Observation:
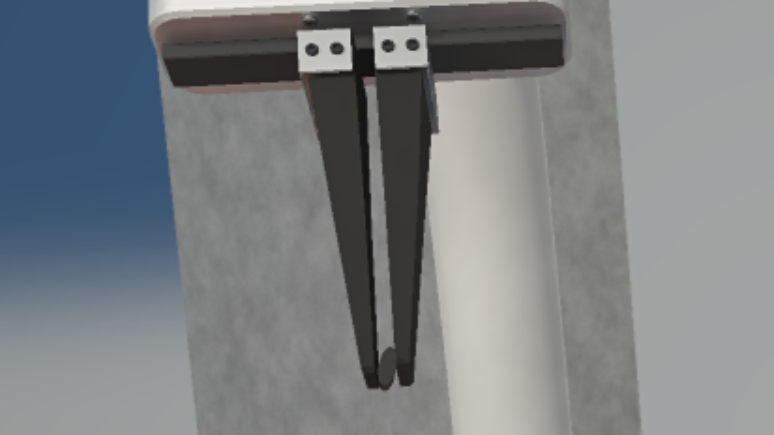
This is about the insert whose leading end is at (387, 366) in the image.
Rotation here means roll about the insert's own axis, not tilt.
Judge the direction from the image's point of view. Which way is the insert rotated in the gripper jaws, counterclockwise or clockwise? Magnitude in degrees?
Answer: 15.6° clockwise
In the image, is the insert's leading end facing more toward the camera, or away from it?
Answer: Toward
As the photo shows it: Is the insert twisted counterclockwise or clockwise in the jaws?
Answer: Clockwise
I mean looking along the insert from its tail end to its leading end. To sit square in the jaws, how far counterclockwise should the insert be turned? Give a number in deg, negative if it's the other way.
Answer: -15.6
